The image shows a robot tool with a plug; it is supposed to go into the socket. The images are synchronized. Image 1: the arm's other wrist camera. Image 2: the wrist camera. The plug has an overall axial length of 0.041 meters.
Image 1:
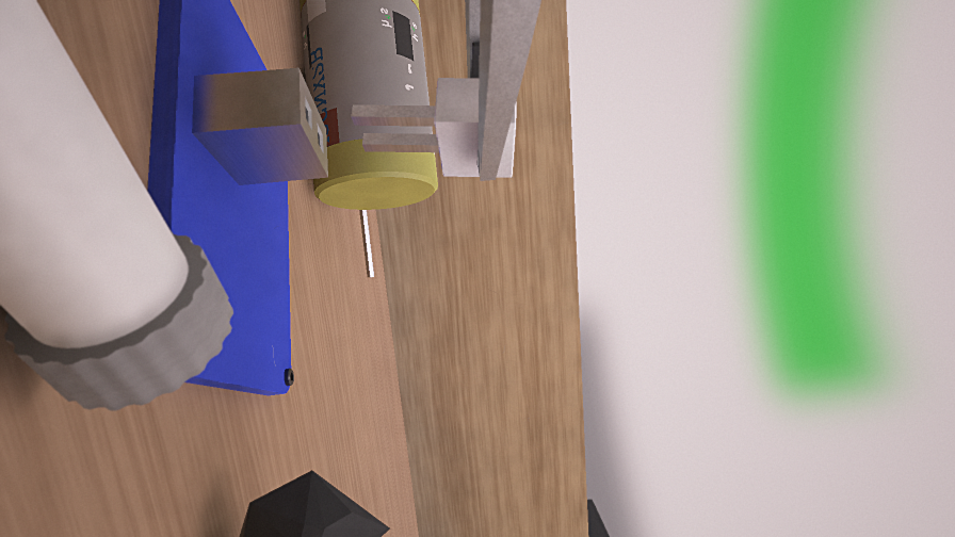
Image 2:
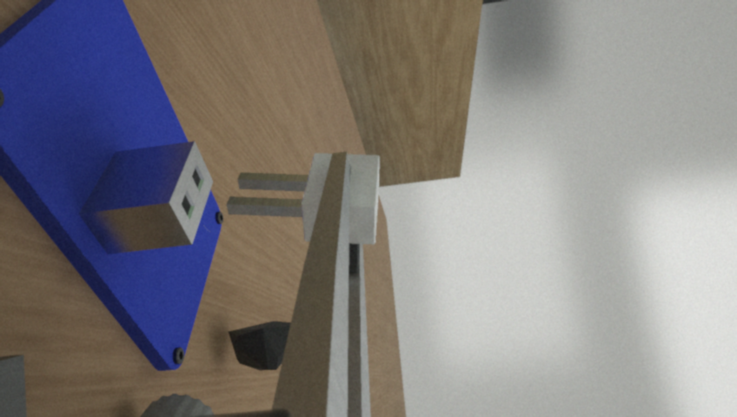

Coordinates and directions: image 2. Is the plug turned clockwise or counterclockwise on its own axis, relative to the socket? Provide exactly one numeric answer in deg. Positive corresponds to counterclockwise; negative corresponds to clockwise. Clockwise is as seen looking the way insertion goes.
-4.2
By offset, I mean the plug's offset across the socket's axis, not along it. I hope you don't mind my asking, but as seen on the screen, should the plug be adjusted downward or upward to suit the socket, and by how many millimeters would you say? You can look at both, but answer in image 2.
Upward, 1.9 mm
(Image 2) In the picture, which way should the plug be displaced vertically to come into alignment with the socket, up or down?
Up
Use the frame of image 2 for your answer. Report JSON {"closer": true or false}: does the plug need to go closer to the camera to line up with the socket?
{"closer": true}
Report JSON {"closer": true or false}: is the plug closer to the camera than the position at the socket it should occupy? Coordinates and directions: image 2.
{"closer": false}
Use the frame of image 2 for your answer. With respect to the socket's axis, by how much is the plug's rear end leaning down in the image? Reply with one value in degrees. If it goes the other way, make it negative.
9.2
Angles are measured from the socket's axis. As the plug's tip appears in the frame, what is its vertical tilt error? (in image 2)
Tip tilted up
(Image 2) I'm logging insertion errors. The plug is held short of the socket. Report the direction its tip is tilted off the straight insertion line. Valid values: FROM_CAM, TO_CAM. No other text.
TO_CAM
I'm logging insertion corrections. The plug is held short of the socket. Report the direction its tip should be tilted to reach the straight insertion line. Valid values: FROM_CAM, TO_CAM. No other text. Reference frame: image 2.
FROM_CAM
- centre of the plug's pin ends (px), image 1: (359,129)
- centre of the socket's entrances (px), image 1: (314,126)
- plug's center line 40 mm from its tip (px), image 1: (509,131)
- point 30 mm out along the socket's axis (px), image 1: (427,117)
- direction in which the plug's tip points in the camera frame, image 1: [-1.00, -0.02, 0.04]
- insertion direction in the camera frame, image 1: [-0.99, 0.10, -0.07]
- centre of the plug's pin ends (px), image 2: (234,192)
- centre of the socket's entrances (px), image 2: (193,191)
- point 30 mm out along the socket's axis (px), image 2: (294,178)
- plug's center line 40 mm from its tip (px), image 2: (373,198)
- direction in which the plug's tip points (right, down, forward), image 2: [-1.00, -0.04, 0.04]
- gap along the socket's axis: 11.7 mm
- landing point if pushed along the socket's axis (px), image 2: (195,197)
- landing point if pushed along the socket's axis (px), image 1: (314,133)
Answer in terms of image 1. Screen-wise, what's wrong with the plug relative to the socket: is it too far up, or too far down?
It's too far down on the screen.
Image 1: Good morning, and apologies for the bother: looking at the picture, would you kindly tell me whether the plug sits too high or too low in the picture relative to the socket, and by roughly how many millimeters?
Too low, by 1.6 mm
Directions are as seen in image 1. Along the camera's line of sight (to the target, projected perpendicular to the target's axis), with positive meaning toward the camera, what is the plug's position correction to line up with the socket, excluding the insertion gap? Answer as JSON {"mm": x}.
{"mm": -1.5}
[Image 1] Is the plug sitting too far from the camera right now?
No
